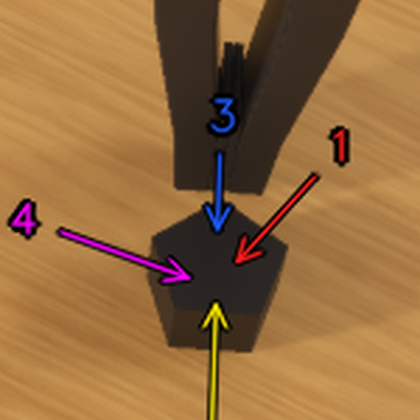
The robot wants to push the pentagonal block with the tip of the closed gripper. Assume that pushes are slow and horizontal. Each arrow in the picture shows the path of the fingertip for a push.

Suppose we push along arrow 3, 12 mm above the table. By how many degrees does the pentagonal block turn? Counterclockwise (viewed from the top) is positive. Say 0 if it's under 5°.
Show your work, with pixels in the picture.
The push goes from (219, 154) to (217, 229).
In the picture, it goes mostly down.
The center of mass is at (215, 280).
The push's line passes through the center of mass.
Pushing down, through the center of mass, slides it with almost no turn.
Answer: 0
